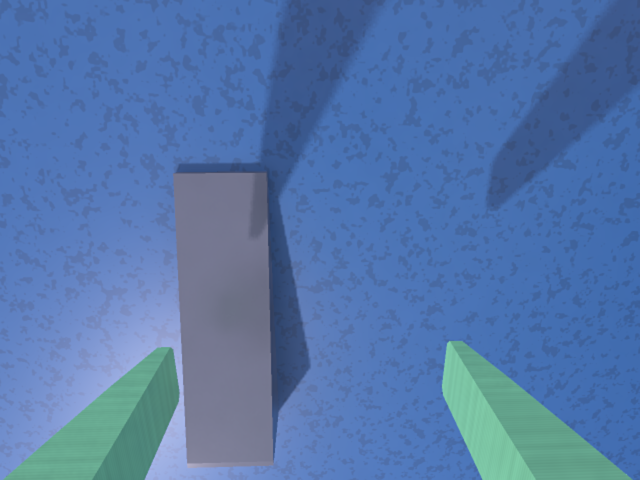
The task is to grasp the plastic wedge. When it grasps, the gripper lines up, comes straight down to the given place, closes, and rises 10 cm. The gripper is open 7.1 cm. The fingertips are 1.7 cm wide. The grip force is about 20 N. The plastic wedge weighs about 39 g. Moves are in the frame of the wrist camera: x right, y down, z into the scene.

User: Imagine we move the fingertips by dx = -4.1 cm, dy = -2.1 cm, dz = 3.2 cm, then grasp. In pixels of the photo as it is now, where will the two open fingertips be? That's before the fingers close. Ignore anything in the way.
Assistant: [94, 279] and [299, 276]

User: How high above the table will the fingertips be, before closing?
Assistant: 0.4 cm

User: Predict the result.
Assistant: It's held firmly, and lifts cleanly.

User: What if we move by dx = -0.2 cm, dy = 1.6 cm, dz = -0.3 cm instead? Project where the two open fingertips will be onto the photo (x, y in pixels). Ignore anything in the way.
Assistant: [165, 440] and [442, 432]

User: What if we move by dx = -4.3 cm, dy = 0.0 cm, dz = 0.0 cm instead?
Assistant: [13, 371] and [284, 365]
